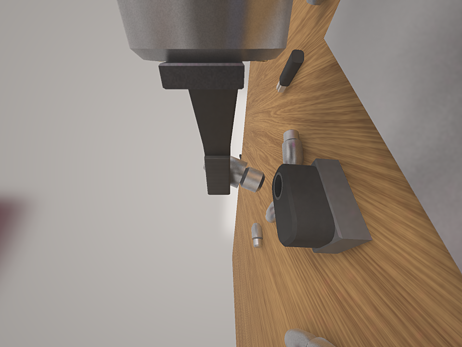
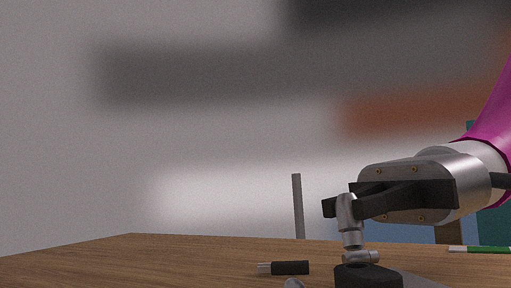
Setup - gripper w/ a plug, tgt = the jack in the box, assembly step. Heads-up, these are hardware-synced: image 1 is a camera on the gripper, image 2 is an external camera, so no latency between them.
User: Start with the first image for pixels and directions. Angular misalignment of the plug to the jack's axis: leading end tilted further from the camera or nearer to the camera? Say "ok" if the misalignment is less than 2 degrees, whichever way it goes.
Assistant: nearer

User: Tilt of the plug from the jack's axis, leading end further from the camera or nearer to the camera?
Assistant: nearer

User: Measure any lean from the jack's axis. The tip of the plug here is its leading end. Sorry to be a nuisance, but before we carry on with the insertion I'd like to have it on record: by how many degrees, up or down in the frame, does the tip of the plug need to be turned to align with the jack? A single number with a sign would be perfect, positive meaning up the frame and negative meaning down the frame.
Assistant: +19°

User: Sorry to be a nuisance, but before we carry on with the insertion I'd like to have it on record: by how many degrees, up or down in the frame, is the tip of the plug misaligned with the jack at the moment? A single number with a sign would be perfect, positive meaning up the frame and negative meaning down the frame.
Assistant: -19°
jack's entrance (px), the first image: [278, 186]
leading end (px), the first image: [261, 183]
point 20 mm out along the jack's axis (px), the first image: [248, 184]
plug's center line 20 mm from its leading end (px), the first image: [234, 172]
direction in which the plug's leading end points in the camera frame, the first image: [0.92, 0.38, -0.05]
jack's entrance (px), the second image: [356, 265]
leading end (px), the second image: [354, 249]
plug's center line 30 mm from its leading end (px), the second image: [348, 207]
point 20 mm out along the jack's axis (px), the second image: [354, 236]
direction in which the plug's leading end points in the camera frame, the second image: [0.05, 0.91, -0.41]
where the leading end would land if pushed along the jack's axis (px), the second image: [355, 265]
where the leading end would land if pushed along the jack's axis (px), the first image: [277, 184]

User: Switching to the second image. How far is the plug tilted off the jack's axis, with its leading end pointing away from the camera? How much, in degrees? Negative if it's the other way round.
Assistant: -19

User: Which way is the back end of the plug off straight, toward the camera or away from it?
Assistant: Away from the camera, by 19°.
